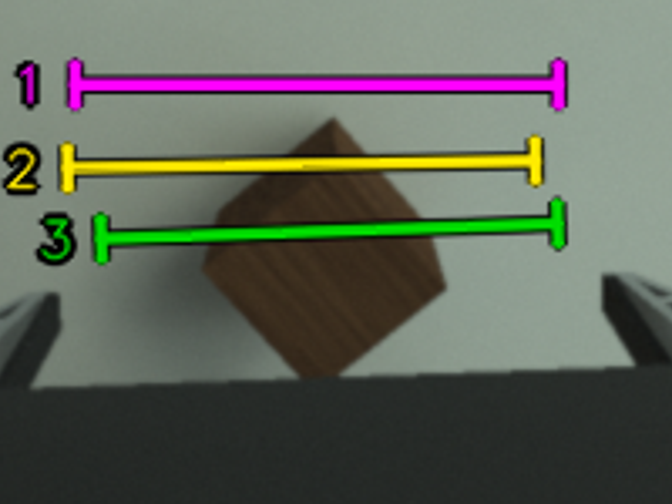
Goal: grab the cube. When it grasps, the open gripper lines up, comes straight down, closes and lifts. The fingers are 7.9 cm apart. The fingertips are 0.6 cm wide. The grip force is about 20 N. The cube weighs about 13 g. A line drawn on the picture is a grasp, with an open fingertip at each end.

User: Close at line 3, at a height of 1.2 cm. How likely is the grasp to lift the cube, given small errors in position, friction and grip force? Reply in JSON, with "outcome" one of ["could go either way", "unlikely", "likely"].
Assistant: {"outcome": "likely"}
